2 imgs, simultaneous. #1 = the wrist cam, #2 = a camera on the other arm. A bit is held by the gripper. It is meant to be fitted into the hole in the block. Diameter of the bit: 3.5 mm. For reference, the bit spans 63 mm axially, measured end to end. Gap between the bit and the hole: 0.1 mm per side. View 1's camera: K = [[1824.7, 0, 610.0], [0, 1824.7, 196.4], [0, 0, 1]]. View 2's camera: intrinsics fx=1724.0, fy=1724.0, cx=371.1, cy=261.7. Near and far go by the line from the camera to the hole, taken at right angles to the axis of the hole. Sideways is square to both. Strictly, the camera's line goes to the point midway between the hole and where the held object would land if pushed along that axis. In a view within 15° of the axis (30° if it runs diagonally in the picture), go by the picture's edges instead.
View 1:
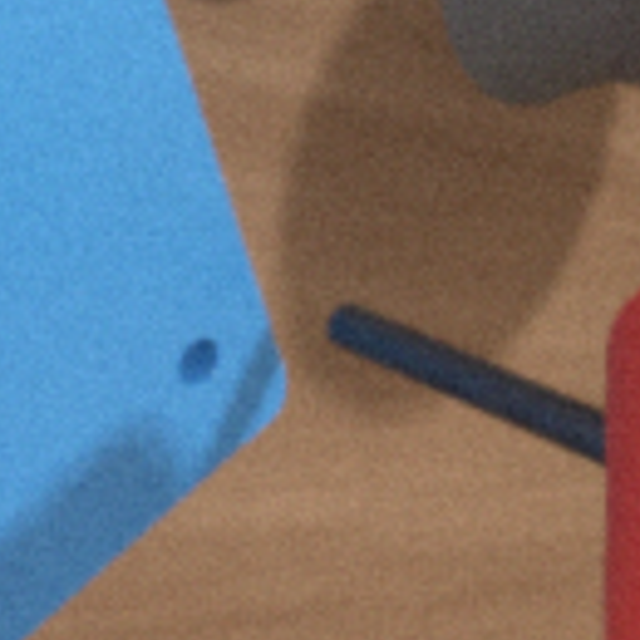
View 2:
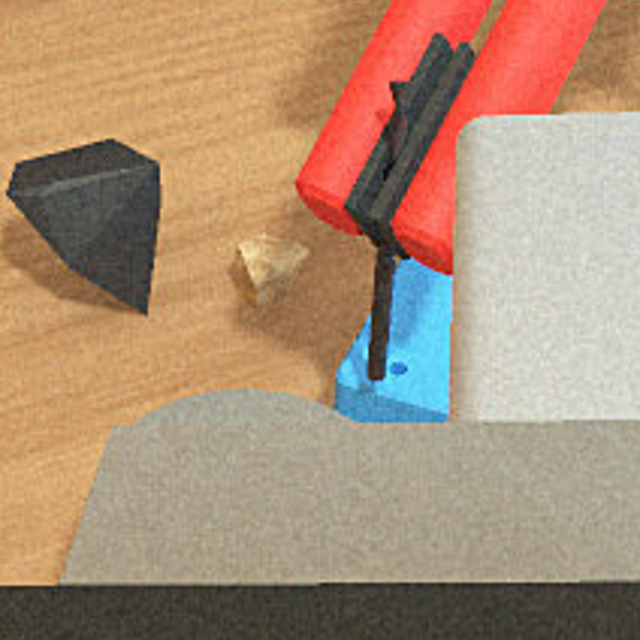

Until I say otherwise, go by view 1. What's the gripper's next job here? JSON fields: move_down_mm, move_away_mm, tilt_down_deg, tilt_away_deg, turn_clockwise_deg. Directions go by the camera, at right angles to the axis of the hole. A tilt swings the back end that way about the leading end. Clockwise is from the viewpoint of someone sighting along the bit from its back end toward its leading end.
{"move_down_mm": 7.2, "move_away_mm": -6.3, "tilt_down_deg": 0, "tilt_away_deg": 0, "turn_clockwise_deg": 0}
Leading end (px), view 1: [340, 322]
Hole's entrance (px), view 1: [199, 363]
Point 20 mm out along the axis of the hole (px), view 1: [398, 461]
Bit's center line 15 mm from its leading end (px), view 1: [491, 389]
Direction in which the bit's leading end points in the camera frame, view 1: [-0.80, -0.28, 0.54]
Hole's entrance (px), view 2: [397, 368]
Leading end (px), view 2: [376, 376]
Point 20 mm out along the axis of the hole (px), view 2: [404, 284]
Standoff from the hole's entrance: 5.1 mm
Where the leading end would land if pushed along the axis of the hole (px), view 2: [374, 397]
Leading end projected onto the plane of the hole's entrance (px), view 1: [292, 301]

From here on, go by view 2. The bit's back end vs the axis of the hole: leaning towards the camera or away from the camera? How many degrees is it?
0 degrees

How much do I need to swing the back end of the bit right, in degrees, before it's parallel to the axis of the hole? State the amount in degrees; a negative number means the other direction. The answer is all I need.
0
